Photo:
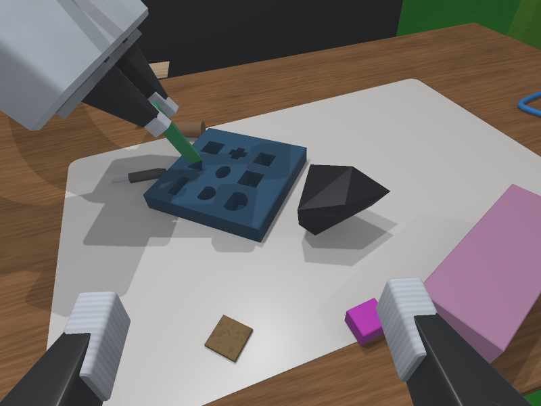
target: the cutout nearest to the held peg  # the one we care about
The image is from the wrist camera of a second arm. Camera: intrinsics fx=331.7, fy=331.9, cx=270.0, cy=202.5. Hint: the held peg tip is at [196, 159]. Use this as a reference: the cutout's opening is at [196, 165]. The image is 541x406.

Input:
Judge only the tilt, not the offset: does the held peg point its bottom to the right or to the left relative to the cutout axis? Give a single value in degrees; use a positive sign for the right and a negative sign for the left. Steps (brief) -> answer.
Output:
Bottom at [196, 159]
30 mm back along its center line: [178, 137]
If it were straight, that would be at [189, 132]
The difference has a component of 12.2 px to the left
At about 1.14 px/mm, that's 12.2 / 1.14 = 10.7 mm
Its upper end leans asin(10.7 / 30) = 21° that way, so its bottom points to the right
Answer: 21

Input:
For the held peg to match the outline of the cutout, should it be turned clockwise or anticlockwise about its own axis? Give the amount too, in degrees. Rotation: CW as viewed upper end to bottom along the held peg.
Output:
20° clockwise

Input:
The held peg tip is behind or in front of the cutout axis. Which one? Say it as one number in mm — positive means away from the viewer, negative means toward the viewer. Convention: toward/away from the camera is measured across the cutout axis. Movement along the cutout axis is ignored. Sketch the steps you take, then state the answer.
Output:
Bottom at [196, 159], cutout at [196, 165]
Gap along the axis ≈ 11.2 mm
Pushed straight in, it lands at [199, 168]
Its miss has a component of 3.0 px toward the viewer
Scale that way ≈ 0.61 px/mm
Offset = 3.0 / 0.61 = 4.9 mm
Answer: -4.9

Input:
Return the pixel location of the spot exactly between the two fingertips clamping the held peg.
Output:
[167, 121]
